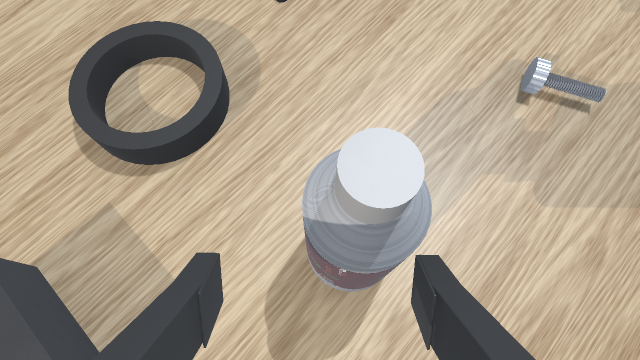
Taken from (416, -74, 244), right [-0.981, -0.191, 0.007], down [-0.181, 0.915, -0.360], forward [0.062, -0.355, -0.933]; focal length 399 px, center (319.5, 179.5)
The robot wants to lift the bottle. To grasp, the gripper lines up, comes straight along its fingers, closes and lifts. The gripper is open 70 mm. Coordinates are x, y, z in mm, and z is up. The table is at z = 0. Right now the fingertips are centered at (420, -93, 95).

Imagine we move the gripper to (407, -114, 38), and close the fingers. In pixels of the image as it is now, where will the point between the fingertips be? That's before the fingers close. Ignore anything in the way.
(348, 255)

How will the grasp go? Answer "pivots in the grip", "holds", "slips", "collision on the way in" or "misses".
holds

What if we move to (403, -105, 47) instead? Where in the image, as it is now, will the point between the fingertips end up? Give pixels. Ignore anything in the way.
(354, 272)

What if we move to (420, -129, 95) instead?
(335, 187)

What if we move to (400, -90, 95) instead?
(368, 296)

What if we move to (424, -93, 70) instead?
(307, 284)

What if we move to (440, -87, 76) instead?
(264, 289)

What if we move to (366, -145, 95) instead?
(473, 175)

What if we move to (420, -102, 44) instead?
(320, 273)
